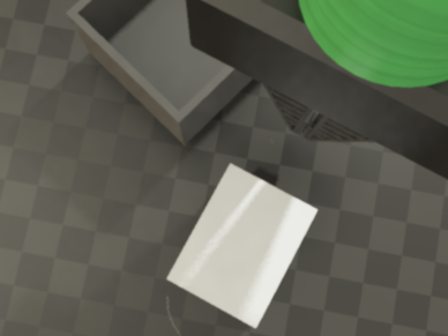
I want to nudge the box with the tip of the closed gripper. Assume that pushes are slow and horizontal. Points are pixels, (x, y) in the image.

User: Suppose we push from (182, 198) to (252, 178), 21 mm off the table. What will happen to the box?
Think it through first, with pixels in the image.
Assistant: In the image, it goes mostly right.
The center of mass is at (241, 244).
The push's line passes above the center of mass.
Pushing right, above the center of mass, turns it clockwise.
Answer: It slides, and turns clockwise by about 25° (seen from above).
